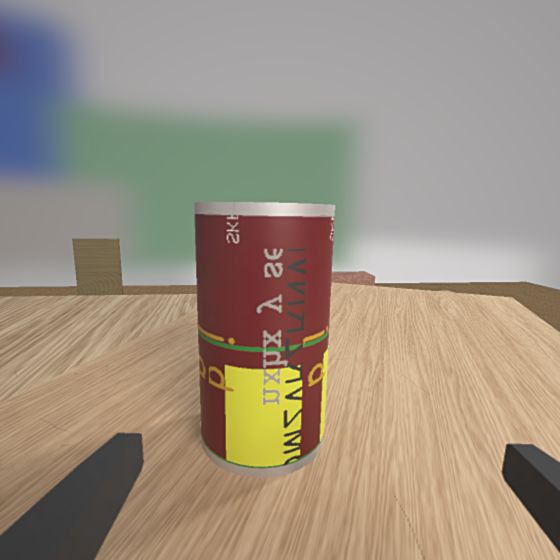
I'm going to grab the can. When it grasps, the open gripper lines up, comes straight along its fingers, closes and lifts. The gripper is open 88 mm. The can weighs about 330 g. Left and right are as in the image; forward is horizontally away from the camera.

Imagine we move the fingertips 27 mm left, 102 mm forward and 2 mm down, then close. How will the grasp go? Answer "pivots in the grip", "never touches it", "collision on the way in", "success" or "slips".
success

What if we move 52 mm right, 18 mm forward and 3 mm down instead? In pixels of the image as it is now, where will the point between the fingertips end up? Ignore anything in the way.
(486, 421)

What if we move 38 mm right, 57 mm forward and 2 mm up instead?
(397, 354)

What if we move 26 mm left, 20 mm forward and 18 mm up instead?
(226, 351)
